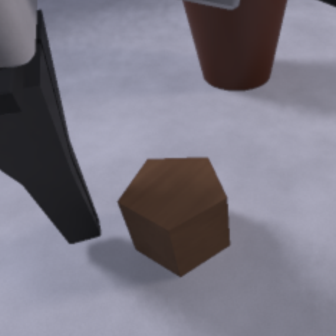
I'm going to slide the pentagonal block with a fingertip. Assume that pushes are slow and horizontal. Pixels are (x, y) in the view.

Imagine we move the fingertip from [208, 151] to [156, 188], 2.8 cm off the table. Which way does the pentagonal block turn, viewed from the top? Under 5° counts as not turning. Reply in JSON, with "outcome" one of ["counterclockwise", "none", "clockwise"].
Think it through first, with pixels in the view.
In the view, it goes mostly left.
The center of mass is at [179, 213]. Projected to the push's height, it's at [176, 198].
The push's line passes above the center of mass.
Pushing left, above the center of mass, turns it counterclockwise.
Answer: {"outcome": "counterclockwise"}
